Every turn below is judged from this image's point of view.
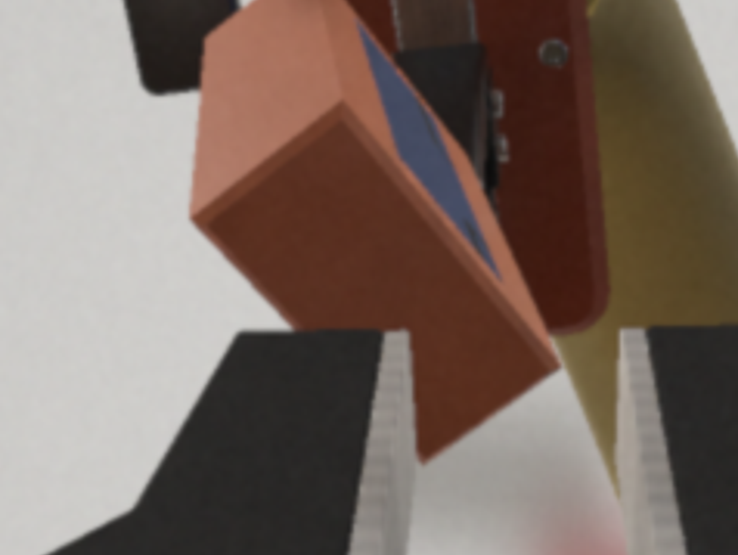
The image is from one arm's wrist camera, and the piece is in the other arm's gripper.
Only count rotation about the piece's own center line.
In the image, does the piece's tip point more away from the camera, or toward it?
toward
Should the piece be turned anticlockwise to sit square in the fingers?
no
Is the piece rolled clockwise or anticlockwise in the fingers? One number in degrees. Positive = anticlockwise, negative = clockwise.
29
